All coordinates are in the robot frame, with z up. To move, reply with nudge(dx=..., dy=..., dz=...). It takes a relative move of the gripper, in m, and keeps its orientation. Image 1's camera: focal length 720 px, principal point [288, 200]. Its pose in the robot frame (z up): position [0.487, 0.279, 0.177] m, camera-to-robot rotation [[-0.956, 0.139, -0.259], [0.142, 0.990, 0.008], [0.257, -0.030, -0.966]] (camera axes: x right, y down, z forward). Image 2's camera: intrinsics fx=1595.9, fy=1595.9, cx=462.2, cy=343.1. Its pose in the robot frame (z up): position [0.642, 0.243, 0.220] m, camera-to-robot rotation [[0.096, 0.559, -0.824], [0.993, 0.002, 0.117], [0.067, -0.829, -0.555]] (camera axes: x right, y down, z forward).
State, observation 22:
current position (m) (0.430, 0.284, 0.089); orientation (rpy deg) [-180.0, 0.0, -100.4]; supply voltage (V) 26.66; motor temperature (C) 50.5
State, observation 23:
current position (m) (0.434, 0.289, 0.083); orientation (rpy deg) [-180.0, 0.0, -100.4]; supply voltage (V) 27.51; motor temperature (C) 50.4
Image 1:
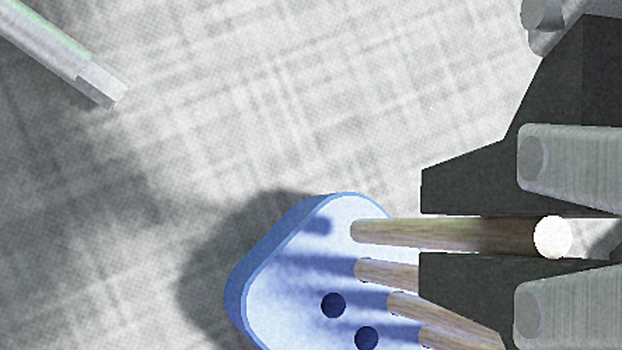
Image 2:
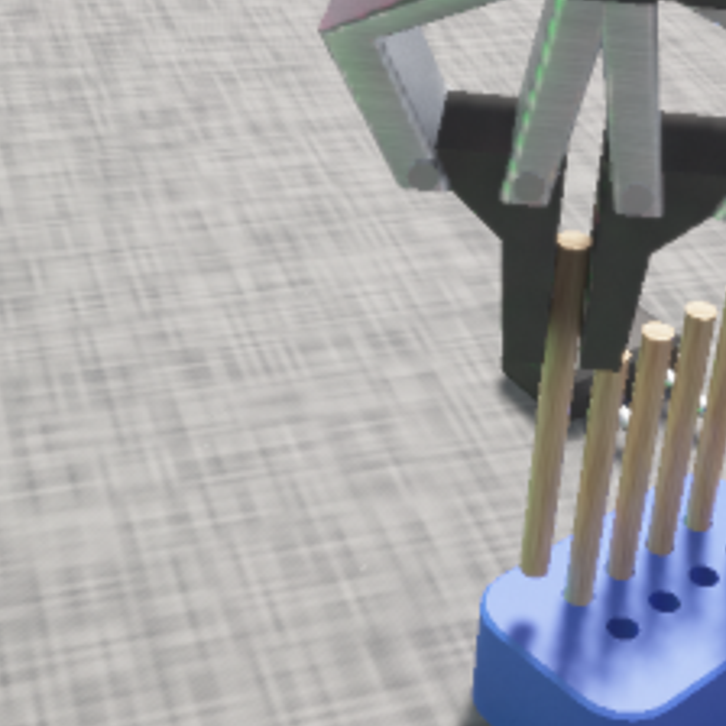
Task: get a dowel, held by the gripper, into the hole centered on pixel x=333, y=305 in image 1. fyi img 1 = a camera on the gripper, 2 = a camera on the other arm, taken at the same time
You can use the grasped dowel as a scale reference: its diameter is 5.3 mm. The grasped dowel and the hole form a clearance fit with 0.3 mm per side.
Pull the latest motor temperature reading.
50.4 C

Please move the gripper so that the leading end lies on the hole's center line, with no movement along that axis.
nudge(dx=0.005, dy=0.016, dz=0.000)
